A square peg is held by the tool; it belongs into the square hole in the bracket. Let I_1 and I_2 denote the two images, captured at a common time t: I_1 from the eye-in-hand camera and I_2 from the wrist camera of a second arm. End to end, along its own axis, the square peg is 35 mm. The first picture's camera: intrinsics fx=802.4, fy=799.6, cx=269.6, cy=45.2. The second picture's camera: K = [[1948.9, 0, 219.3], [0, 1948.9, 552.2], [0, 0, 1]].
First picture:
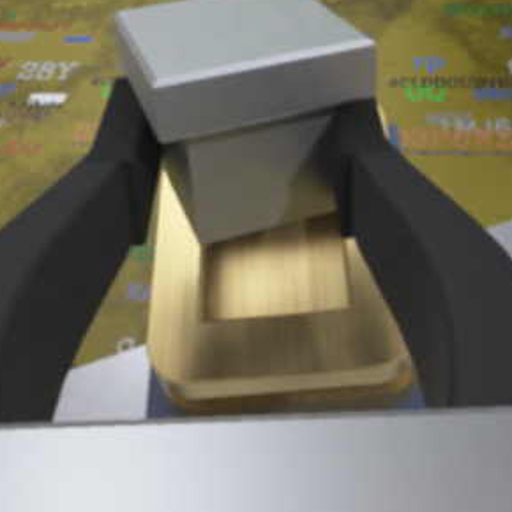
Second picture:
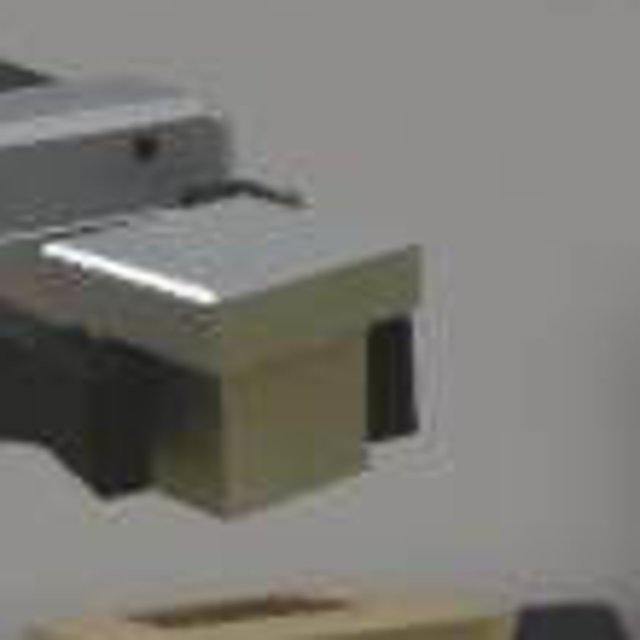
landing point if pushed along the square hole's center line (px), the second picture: (250, 609)
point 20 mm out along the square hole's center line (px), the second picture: (226, 477)
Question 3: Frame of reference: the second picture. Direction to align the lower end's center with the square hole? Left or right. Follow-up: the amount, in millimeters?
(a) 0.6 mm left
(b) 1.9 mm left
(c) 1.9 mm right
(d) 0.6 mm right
b
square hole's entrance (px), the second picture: (238, 610)
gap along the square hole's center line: 20.8 mm
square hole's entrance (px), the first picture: (272, 248)
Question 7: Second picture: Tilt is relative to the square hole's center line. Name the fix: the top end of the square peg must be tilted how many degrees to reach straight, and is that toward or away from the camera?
21.0 degrees away from the camera
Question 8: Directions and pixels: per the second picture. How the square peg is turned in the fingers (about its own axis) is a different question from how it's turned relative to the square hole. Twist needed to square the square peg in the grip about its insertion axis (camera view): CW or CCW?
CW
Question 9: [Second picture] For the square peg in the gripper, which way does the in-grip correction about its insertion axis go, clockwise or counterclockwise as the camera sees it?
clockwise
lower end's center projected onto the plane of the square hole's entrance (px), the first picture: (262, 249)
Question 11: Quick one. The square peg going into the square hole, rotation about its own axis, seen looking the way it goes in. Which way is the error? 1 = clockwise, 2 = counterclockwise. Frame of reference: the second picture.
2
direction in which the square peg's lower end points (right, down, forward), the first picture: [0.06, 0.93, 0.37]
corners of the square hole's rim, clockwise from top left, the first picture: (206, 198), (335, 185), (348, 305), (200, 318)
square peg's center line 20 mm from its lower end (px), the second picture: (233, 343)
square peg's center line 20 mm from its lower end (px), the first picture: (240, 99)
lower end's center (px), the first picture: (247, 190)
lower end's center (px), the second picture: (238, 471)
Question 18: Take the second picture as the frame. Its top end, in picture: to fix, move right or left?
left
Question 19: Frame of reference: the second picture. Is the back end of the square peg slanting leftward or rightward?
It slants rightward.
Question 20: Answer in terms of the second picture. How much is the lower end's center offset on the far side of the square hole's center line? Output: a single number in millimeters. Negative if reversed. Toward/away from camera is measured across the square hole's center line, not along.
+0.7
